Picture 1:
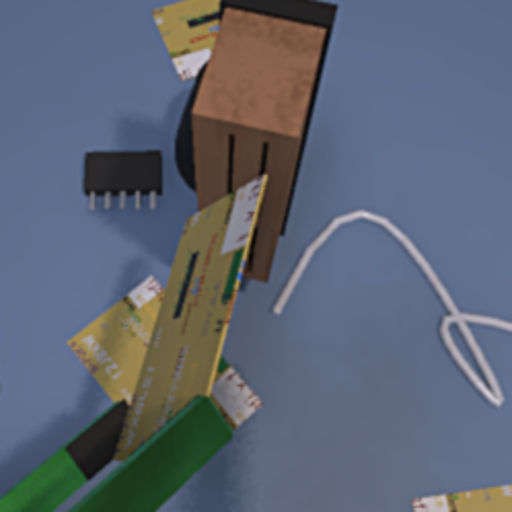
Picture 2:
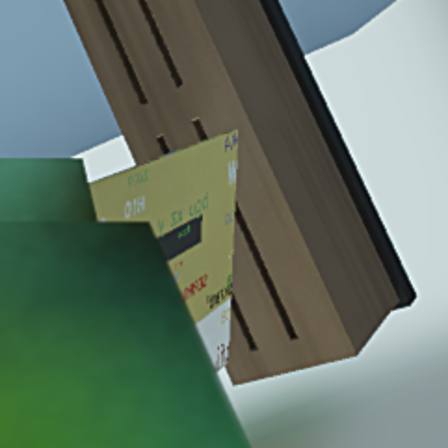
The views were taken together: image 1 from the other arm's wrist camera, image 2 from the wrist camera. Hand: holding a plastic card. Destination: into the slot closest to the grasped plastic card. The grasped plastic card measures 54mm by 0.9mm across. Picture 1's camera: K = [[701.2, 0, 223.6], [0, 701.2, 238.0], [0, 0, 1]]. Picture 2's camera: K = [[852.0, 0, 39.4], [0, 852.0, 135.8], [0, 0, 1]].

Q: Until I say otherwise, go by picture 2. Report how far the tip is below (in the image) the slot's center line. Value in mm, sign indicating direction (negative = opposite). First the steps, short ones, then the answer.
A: Tip at (231,248), slot at (243,227)
Gap along the axis ≈ 9.7 mm
Pushed straight in, it lands at (247,238)
Its miss has a component of 9.3 px down in the image
Scale that way ≈ 4.16 px/mm
Offset = 9.3 / 4.16 = 2.2 mm
Answer: 2.2

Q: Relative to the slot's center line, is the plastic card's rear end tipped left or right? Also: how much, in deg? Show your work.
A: Tip at (231,248)
20 mm back along its center line: (192,273)
If it were straight, that would be at (192,273)
The difference has a component of 0.0 px right
At about 4.63 px/mm, that's 0.0 / 4.63 = 0.0 mm
Its rear end leans asin(0.0 / 20) = 0° that way
Answer: 0°

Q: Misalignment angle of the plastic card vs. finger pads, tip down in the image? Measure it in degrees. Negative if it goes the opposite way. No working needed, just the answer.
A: 0

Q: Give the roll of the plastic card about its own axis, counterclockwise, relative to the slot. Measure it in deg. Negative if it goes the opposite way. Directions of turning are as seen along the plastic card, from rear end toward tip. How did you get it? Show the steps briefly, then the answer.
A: Across its tip, its midline runs from (226,356) to (236,135)
Matched to the slot, that would run from (280,357) to (184,143)
So it's rolled about 29° clockwise
Answer: -29

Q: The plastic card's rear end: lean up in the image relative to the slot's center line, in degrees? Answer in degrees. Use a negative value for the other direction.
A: 0
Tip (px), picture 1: (223,198)
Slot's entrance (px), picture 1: (229,176)
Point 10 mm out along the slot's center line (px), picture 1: (222,202)
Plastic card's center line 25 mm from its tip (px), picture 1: (203,268)
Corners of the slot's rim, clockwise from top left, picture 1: (228,135), (234,136), (230,210), (226,209)
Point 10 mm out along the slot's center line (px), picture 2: (226,238)
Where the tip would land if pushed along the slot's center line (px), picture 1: (230,173)
